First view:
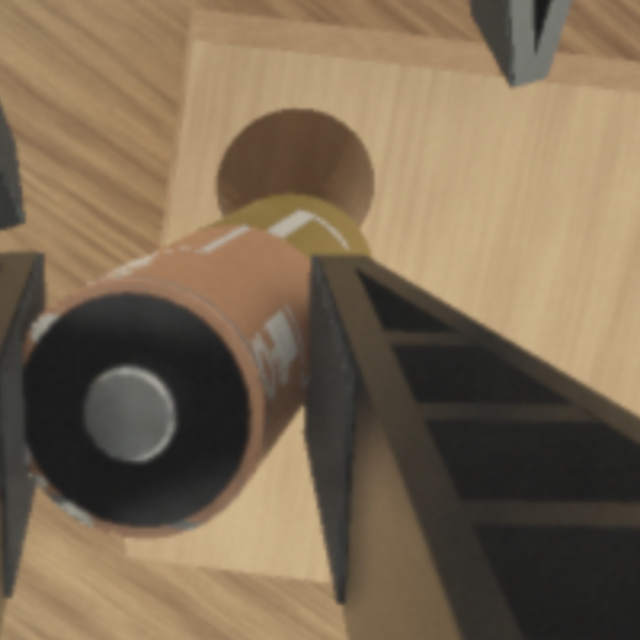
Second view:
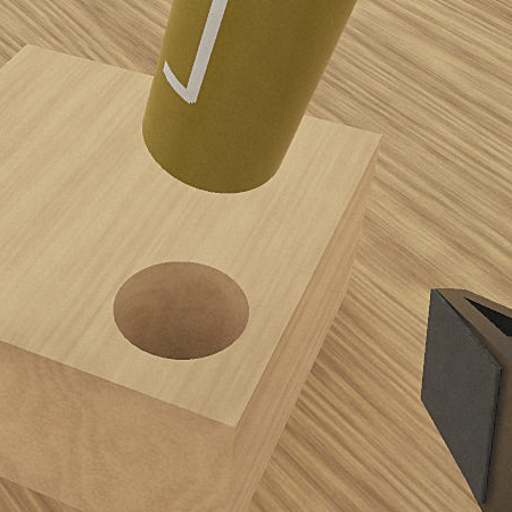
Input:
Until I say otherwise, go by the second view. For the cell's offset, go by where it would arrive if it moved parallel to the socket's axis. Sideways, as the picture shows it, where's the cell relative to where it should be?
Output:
Too far right
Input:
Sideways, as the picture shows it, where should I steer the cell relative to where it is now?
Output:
Further left
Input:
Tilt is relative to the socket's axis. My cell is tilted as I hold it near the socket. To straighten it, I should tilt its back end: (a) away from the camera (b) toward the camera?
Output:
a
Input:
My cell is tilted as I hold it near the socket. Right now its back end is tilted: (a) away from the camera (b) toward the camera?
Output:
b
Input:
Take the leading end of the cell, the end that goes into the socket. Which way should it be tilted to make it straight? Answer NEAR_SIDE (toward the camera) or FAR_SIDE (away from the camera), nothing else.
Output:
NEAR_SIDE
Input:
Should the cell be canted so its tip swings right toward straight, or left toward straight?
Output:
Right
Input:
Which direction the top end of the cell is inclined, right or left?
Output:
It is inclined to the right.
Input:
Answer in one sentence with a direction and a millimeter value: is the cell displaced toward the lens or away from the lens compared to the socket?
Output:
It is displaced 3 mm away from the lens.
